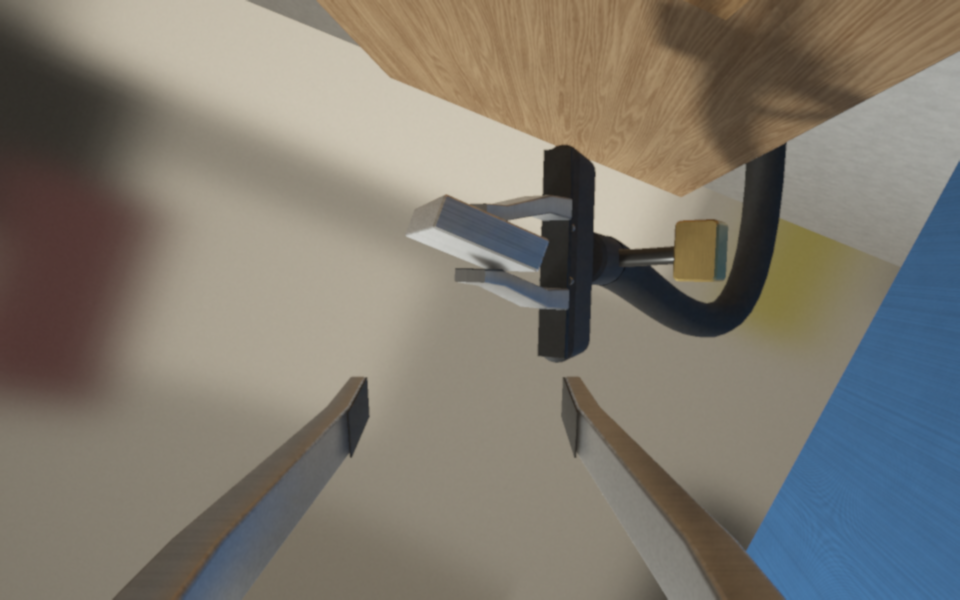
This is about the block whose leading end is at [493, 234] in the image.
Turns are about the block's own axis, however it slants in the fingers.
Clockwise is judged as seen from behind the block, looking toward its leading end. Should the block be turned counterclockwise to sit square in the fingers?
no
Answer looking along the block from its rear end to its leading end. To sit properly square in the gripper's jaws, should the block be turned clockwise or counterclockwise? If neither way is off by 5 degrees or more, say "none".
clockwise
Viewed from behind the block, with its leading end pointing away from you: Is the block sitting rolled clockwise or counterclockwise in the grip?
counterclockwise
